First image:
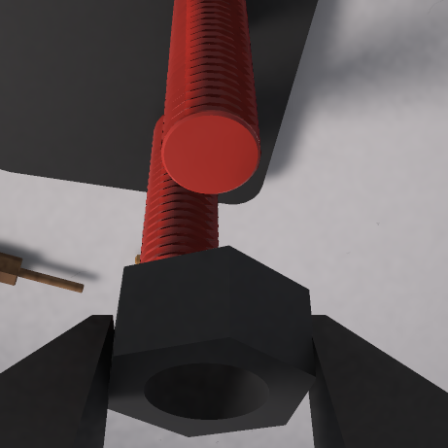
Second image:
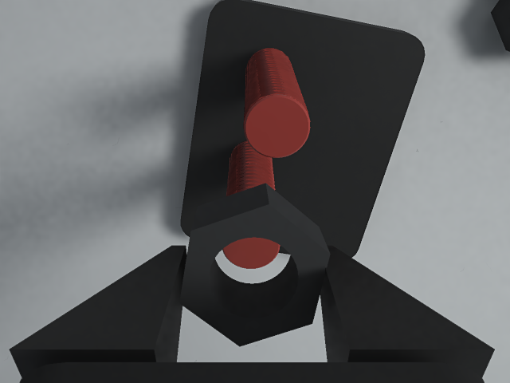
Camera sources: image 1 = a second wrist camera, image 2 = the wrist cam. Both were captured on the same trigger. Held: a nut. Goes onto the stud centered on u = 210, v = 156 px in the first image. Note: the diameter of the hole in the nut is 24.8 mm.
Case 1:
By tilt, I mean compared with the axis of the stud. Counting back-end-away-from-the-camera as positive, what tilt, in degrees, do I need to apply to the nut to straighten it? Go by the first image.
-9.9 degrees

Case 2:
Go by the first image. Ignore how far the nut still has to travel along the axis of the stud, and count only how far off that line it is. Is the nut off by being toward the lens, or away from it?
Away from the lens, 18.8 mm.

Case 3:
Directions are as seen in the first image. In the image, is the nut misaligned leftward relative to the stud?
Yes

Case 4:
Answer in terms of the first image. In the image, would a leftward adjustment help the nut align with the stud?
No
